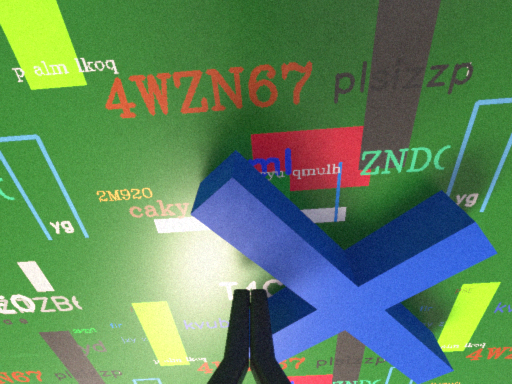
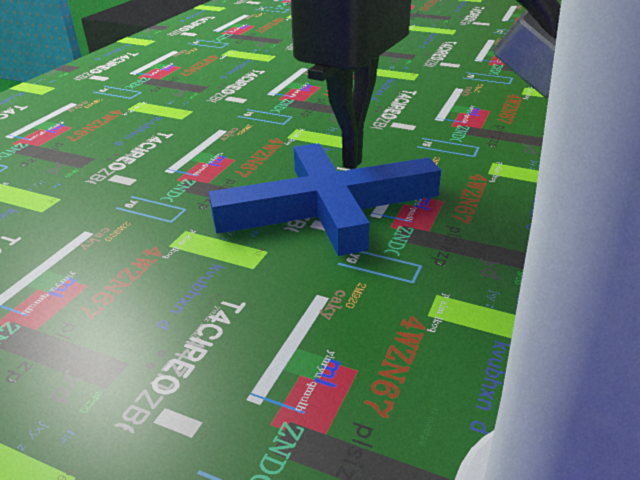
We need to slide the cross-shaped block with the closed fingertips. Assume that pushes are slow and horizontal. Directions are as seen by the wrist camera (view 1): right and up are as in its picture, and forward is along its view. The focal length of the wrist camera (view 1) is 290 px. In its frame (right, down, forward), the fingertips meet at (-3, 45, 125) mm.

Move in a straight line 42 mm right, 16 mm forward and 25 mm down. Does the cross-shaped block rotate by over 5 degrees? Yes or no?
Yes

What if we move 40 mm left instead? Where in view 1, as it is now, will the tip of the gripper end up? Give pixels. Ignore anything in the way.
(156, 296)

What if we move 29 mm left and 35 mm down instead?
(182, 377)

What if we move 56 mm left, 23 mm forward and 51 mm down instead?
(141, 379)
